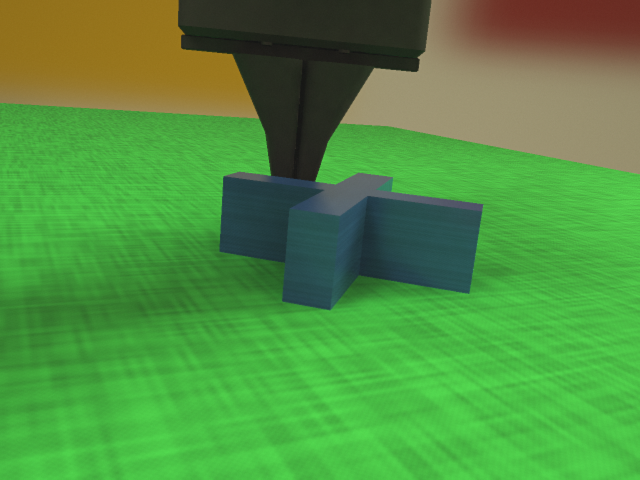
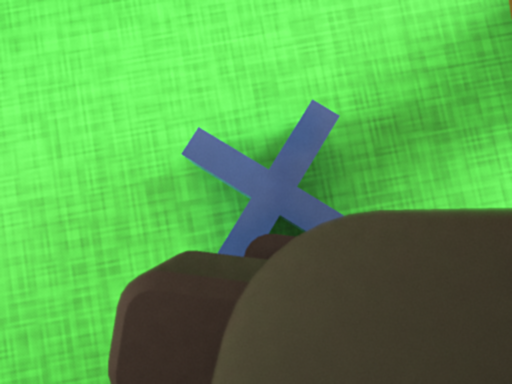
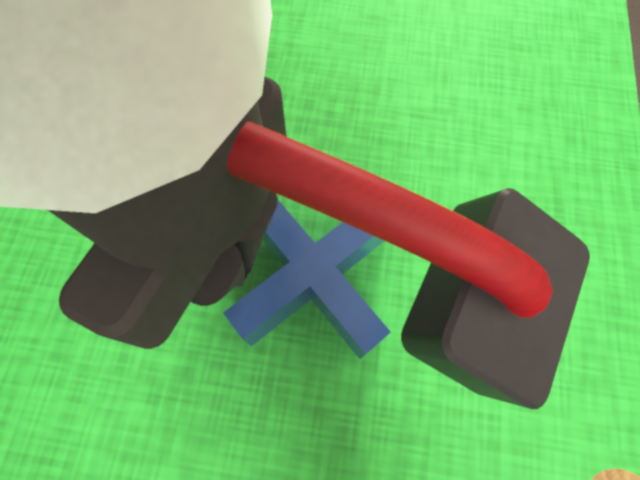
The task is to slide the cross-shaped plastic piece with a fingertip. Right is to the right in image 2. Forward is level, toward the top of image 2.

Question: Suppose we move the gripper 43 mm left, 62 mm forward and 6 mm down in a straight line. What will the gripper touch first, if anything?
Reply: The cross-shaped plastic piece
